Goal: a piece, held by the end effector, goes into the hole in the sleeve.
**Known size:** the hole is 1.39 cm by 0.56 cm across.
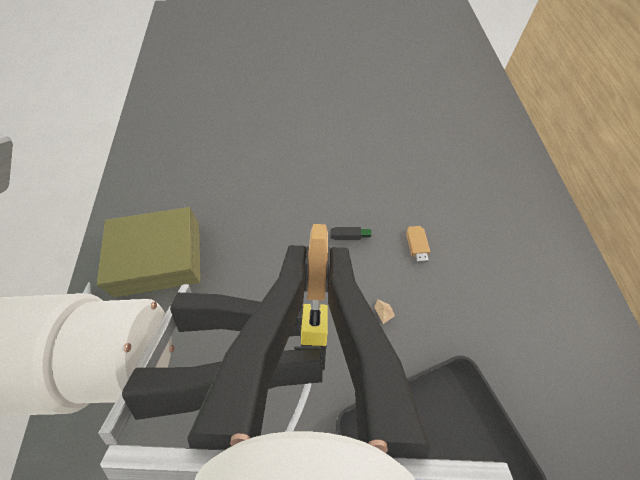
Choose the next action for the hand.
It's lined up and straight, so push it straight in.
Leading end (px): [315, 301]
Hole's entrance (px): [315, 317]
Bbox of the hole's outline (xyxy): [309, 308, 320, 326]
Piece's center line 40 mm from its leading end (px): [318, 239]
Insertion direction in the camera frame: [-0.04, 0.85, 0.52]
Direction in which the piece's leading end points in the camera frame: [-0.04, 0.85, 0.52]
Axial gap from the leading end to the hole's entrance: 0.0114 m
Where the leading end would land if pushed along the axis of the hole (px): [315, 317]
